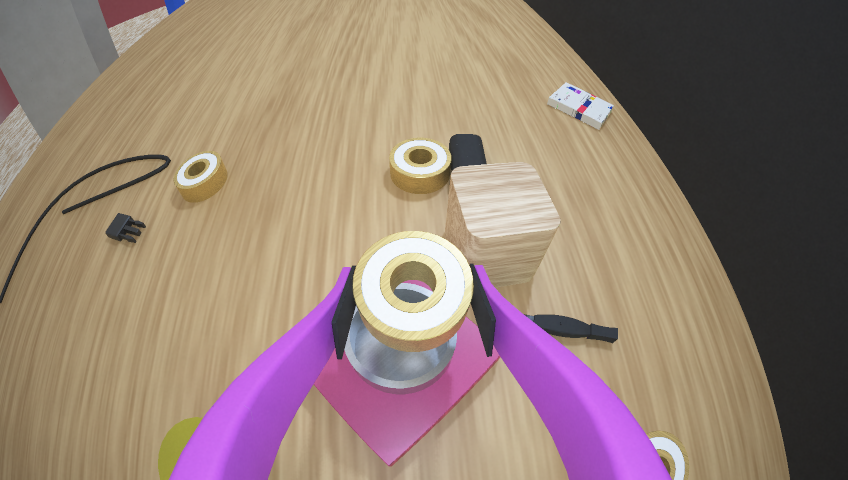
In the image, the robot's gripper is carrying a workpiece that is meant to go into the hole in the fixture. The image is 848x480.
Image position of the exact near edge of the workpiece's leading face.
(416,352)

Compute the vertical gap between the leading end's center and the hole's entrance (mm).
23.5 mm

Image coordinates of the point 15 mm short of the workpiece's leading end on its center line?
(413,283)

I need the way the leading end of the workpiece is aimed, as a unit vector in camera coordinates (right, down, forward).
[-0.02, 0.53, 0.85]

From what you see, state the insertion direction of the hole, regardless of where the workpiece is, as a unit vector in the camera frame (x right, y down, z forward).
[-0.02, 0.59, 0.81]

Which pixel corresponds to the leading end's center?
(413,298)

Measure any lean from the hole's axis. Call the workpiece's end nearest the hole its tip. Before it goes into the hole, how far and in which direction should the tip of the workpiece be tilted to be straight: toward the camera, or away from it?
4° toward the camera

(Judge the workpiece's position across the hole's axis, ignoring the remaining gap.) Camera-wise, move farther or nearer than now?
Nearer

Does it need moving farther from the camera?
No.

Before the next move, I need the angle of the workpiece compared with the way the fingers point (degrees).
51°

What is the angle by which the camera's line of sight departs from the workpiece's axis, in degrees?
23°

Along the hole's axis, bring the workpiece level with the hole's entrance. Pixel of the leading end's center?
(413,321)

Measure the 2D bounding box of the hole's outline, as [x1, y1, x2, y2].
[349, 289, 449, 380]

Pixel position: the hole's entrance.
(399,332)

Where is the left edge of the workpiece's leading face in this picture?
(358,301)

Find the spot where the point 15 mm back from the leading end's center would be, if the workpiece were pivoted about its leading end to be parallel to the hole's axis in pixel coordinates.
(412,280)

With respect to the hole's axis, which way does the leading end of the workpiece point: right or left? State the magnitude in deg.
0°
